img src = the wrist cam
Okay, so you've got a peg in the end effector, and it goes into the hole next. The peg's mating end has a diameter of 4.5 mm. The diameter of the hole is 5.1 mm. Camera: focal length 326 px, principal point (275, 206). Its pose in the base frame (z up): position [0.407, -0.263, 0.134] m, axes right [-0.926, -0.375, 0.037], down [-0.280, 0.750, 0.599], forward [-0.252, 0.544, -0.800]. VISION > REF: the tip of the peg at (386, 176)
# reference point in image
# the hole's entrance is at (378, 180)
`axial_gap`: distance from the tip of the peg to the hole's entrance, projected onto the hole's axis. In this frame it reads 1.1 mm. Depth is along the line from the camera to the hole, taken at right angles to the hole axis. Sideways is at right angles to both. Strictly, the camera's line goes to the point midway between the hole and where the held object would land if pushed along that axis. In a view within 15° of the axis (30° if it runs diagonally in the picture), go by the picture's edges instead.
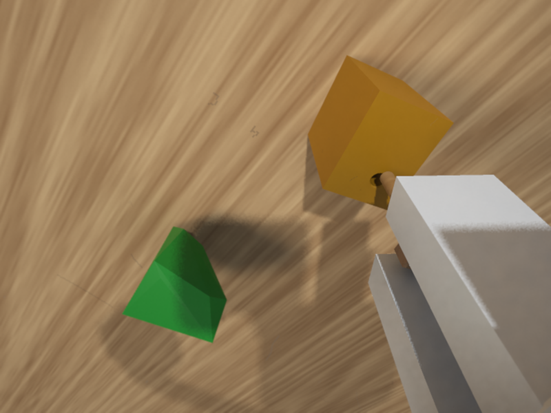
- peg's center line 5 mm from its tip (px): (391, 185)
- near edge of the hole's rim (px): (375, 175)
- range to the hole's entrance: 11.4 cm
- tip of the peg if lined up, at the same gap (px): (379, 182)
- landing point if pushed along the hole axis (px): (385, 175)
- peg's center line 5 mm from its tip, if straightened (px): (391, 185)
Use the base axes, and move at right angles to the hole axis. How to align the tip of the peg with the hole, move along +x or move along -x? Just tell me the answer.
+x
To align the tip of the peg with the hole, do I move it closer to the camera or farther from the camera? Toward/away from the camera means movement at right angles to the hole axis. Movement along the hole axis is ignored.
farther
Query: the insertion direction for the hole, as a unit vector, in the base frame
[0.00, 0.00, -1.00]
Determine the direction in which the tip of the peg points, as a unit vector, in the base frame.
[0.00, 0.00, -1.00]
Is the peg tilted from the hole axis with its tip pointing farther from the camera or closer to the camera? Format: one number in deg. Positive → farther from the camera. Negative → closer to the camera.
0
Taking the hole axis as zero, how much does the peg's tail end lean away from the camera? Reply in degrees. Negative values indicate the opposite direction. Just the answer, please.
0
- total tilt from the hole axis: 0 degrees
